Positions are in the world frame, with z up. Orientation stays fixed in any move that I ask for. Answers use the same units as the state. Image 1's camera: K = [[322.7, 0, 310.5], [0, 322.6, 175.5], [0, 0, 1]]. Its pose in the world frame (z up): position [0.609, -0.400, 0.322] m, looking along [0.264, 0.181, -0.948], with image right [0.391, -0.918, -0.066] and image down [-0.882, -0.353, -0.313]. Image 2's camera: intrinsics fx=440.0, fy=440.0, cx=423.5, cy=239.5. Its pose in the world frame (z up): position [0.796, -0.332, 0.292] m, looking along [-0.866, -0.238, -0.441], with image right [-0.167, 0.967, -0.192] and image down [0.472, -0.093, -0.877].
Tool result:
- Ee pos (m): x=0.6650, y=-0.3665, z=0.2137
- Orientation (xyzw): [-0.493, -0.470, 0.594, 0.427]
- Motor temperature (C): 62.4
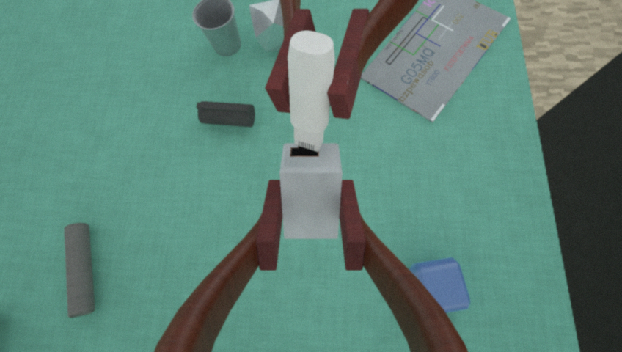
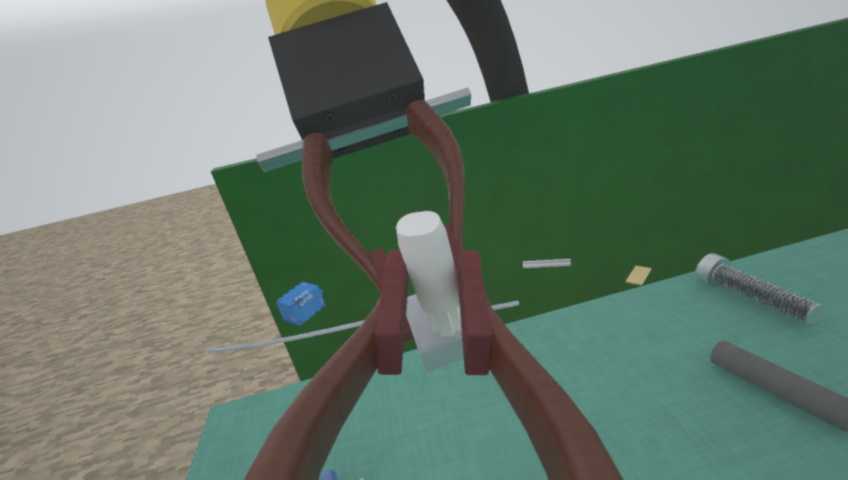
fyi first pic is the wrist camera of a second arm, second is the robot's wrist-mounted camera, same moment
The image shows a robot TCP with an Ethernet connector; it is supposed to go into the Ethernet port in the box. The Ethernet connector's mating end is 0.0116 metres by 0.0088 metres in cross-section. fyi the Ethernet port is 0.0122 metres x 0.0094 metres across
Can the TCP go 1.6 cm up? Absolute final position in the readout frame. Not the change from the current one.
x=0.6650, y=-0.3665, z=0.2297

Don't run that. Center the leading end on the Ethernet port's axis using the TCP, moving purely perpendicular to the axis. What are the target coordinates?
x=0.6616, y=-0.3660, z=0.2160
